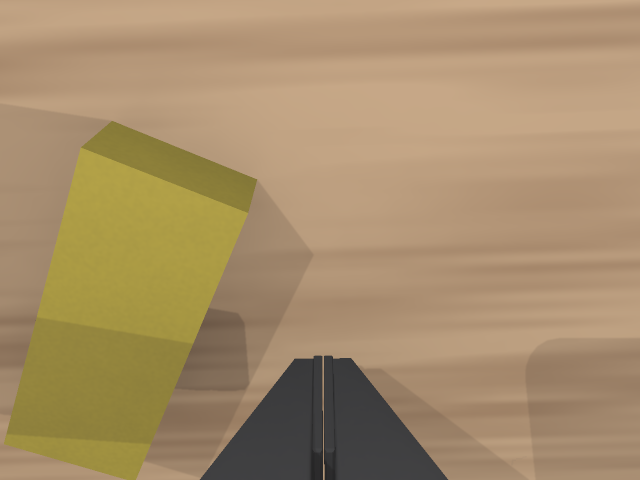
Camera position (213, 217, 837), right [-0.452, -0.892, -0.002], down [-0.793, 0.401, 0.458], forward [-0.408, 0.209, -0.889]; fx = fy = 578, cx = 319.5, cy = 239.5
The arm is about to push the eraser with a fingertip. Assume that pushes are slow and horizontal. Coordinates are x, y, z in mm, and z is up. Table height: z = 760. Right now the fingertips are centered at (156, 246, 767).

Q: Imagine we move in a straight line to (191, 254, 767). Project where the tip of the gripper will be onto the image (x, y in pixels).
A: (157, 240)

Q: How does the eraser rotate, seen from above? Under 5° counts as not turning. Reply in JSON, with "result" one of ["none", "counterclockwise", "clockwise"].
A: {"result": "counterclockwise"}
